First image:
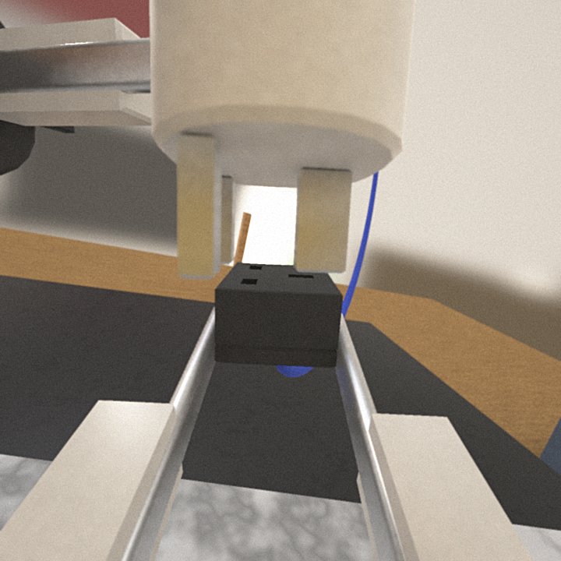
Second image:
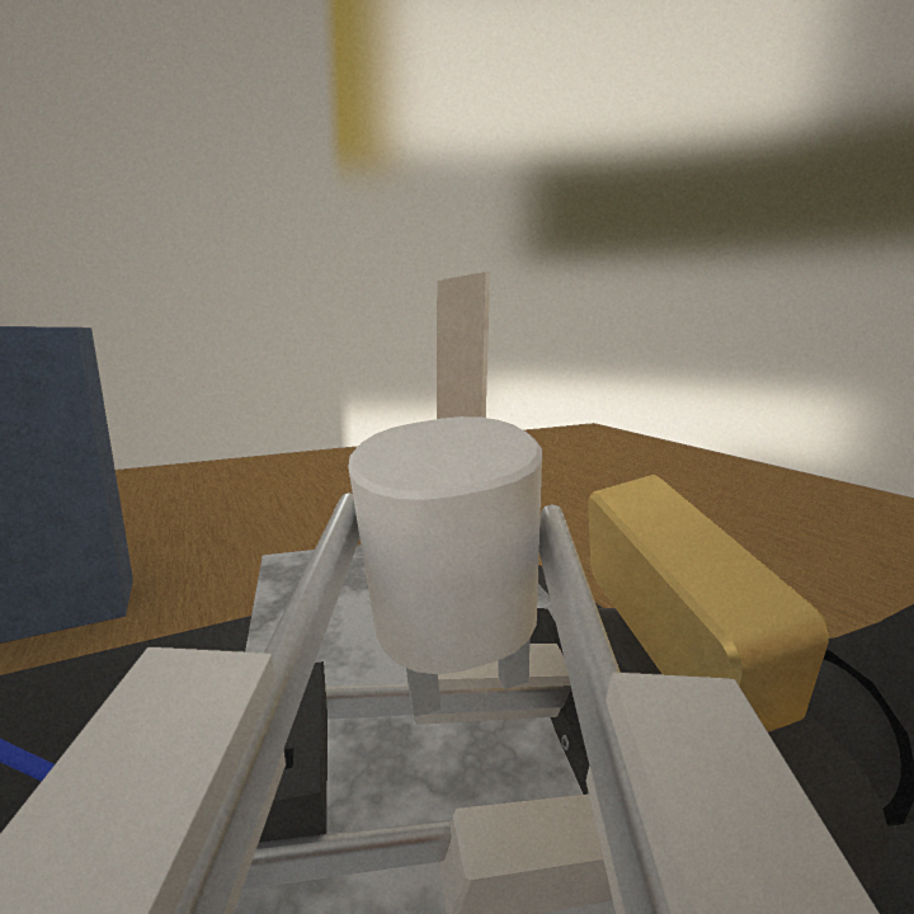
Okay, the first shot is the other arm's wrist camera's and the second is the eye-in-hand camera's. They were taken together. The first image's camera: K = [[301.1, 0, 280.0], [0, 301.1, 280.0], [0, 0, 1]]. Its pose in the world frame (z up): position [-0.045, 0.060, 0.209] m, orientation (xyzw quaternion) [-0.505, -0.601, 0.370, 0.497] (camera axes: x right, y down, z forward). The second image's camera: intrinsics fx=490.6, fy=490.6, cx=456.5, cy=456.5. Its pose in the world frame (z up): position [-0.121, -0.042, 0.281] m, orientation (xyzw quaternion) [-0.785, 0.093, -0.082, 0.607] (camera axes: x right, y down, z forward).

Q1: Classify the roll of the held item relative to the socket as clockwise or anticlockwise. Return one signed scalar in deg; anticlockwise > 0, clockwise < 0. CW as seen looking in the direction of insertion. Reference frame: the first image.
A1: 4
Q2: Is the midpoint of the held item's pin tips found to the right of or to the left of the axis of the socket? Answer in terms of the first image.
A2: Left
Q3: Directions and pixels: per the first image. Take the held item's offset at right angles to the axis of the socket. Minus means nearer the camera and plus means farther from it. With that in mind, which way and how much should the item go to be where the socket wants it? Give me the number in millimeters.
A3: +55 mm
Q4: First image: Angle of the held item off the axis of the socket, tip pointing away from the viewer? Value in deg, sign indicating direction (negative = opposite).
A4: -6
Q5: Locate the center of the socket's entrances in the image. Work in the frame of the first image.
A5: x=279, y=275
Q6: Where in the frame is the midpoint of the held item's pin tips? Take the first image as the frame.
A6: x=273, y=270
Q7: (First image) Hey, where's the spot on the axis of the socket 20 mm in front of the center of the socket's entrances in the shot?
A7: x=282, y=217
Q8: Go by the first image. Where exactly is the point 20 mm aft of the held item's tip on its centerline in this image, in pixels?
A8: x=277, y=141
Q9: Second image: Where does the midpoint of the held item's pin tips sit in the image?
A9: x=458, y=662
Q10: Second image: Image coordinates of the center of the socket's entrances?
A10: x=232, y=731
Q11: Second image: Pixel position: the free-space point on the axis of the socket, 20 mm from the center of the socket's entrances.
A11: x=221, y=670
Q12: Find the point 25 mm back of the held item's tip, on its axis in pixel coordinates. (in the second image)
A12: x=453, y=585
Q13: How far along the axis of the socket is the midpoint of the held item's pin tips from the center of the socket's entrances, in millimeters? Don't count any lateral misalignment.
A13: 13 mm
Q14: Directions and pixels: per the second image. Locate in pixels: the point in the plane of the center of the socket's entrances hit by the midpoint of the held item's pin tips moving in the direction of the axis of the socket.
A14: x=455, y=699
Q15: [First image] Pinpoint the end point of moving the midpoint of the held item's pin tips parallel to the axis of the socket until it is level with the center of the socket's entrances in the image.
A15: x=269, y=345
